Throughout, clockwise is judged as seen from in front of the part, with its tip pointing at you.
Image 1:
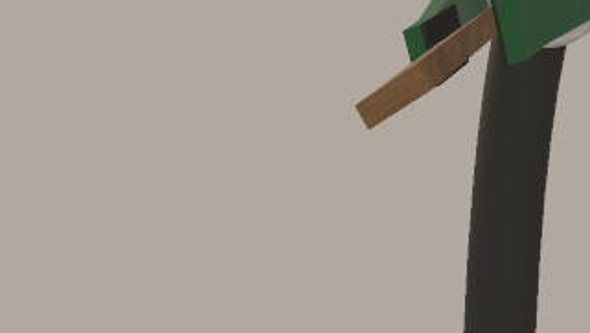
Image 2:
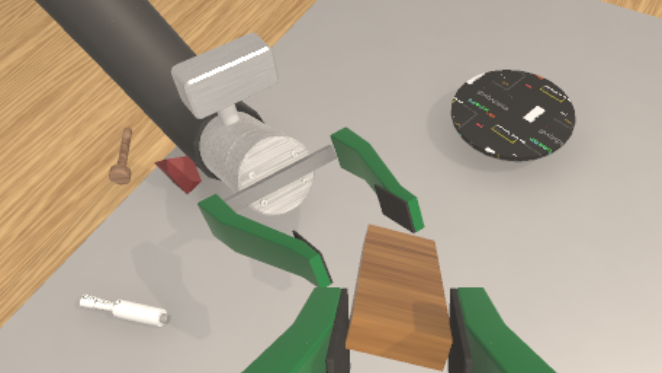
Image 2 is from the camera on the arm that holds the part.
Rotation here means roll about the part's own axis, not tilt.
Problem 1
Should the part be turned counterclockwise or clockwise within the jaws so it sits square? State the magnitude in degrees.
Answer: 15° clockwise
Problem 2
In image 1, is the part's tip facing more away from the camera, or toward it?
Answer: Toward
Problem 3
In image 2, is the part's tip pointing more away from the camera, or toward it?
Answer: Away
